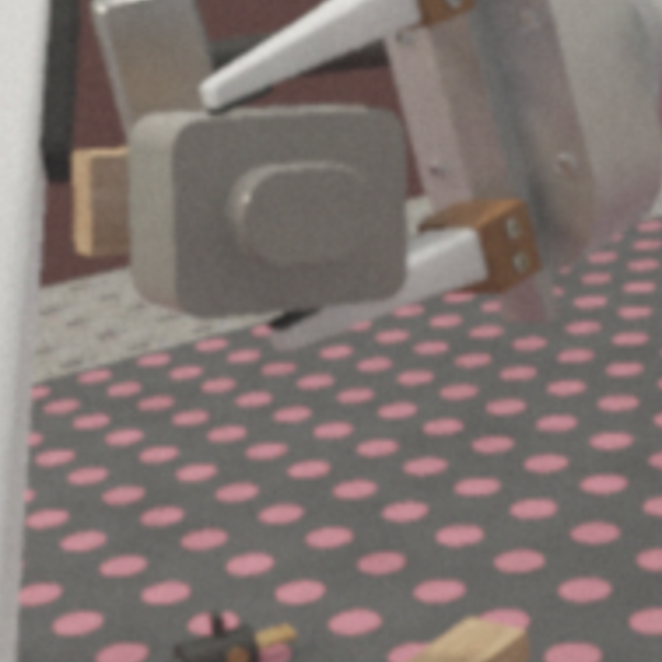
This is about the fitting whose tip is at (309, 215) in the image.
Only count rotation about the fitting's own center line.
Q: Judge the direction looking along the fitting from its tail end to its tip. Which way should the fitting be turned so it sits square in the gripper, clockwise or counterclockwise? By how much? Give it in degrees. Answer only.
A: clockwise, 15°
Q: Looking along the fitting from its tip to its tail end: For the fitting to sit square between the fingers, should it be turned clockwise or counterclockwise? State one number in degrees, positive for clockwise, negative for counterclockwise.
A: -15
